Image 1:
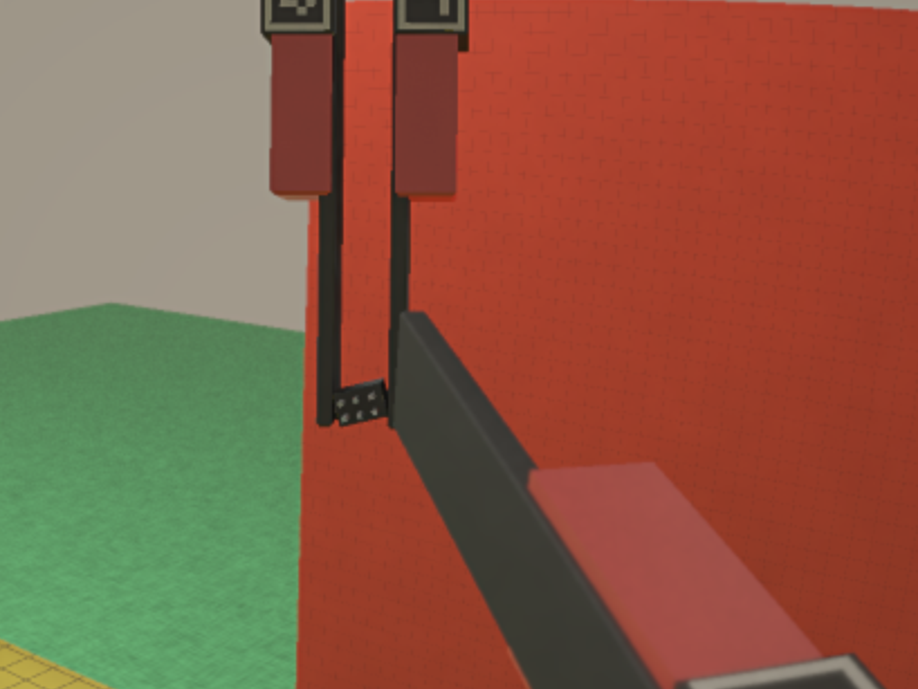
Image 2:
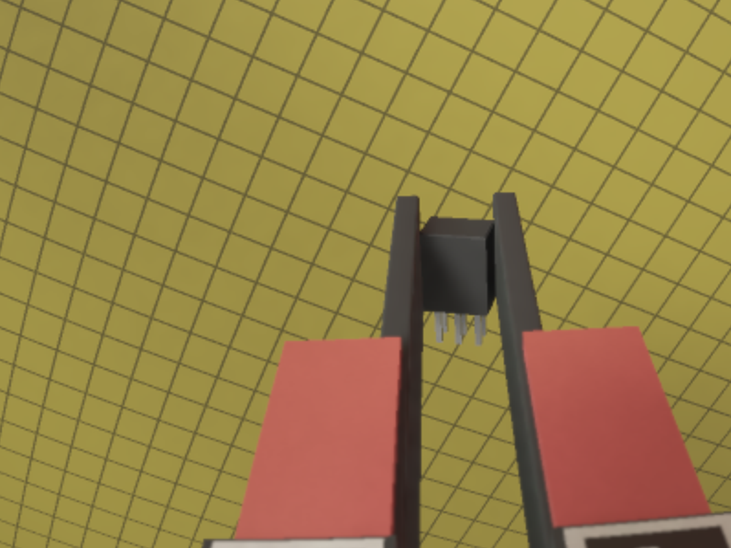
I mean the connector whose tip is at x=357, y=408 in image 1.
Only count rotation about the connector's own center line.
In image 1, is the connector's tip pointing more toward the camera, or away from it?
toward
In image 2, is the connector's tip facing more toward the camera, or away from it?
away
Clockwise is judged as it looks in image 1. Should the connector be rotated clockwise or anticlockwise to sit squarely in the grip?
clockwise
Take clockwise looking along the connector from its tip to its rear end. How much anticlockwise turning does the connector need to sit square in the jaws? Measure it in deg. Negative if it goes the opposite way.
-15
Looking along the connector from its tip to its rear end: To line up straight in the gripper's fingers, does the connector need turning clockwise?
yes
